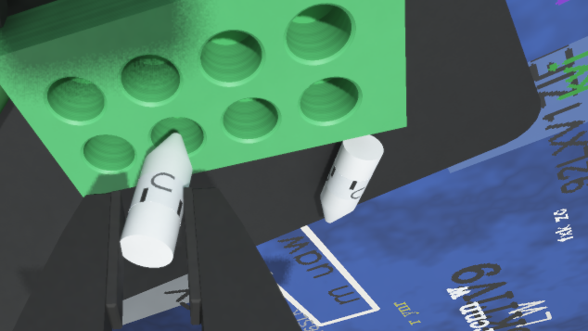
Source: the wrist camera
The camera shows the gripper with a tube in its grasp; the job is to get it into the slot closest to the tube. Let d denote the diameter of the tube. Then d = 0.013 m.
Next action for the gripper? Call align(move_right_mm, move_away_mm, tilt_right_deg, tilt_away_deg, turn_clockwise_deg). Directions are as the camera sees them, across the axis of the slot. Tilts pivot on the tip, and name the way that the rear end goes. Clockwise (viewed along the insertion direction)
align(0.3, 3.3, 10, 0, 0)
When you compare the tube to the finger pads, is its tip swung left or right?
right
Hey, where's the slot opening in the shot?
x=177, y=138
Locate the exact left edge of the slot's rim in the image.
x=150, y=138
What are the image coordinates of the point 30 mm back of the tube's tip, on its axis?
x=153, y=221
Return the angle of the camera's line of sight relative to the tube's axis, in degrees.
44.6°
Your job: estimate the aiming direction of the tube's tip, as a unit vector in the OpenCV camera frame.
[0.18, -0.75, 0.64]
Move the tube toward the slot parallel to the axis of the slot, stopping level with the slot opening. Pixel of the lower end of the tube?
x=176, y=130
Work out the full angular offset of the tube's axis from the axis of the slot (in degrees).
9.9°
